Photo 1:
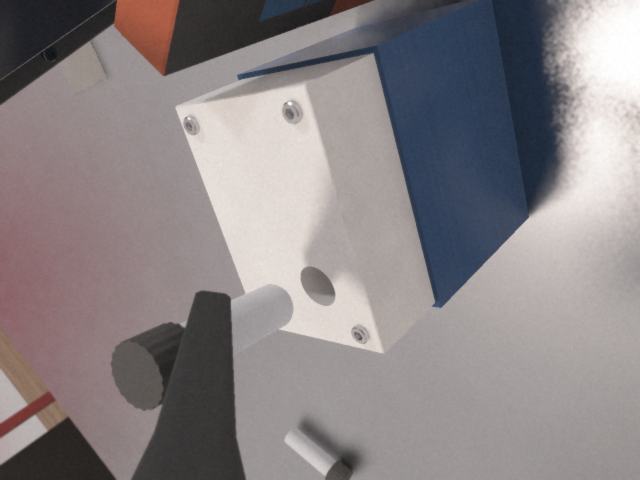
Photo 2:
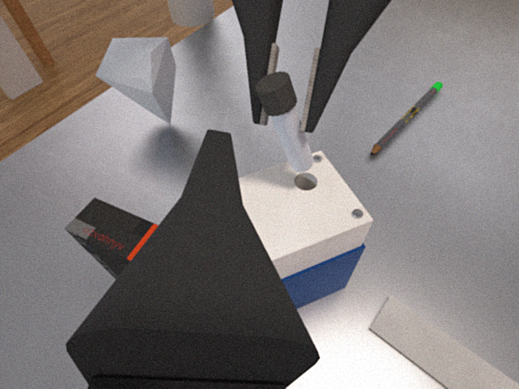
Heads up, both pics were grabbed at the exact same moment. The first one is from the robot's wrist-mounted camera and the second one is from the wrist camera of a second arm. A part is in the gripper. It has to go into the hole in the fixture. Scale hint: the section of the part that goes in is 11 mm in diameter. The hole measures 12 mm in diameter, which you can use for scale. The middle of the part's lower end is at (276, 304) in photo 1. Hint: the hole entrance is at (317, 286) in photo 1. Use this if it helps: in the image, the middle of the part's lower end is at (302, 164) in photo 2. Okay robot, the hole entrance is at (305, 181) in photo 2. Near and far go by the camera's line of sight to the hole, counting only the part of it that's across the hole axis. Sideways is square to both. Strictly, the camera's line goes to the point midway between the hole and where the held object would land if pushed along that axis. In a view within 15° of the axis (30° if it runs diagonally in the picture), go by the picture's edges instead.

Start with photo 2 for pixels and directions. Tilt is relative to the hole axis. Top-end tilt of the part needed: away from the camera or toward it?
The top end needs tilting 2° toward the camera.

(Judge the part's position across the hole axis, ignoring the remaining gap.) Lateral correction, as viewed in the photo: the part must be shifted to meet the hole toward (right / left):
Right

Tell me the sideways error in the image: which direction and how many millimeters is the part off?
Left, 2 mm

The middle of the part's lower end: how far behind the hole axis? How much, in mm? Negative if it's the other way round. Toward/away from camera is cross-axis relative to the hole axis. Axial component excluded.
-2

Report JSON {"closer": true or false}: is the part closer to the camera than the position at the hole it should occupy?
{"closer": true}

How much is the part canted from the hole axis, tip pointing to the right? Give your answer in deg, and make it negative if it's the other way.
20

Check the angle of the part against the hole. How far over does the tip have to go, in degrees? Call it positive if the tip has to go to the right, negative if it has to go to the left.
-20°

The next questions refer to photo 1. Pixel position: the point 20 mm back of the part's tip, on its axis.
(223, 331)

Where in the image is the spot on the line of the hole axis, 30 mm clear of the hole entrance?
(235, 351)

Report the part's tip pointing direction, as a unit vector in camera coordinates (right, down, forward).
[0.52, -0.21, 0.83]

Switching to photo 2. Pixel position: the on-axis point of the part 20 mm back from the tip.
(290, 132)

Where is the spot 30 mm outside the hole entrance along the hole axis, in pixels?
(311, 138)

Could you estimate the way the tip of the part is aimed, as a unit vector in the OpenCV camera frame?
[0.35, 0.63, 0.69]

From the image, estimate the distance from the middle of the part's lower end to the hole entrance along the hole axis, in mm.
14 mm

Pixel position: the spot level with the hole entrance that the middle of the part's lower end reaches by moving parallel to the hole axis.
(300, 183)

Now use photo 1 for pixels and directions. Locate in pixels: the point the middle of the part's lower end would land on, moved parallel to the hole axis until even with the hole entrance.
(313, 276)

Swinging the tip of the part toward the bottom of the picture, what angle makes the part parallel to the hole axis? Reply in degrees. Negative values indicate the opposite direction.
-7

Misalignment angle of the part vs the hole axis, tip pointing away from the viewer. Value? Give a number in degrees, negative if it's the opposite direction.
19
